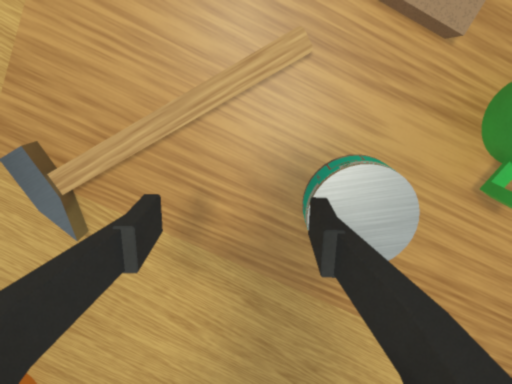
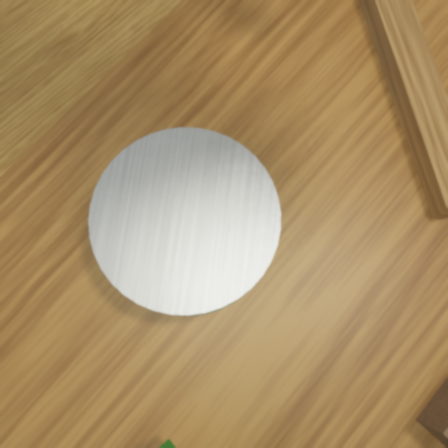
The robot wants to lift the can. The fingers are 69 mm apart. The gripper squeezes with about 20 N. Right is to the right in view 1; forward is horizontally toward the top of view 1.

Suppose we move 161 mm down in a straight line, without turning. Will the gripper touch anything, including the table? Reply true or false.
true
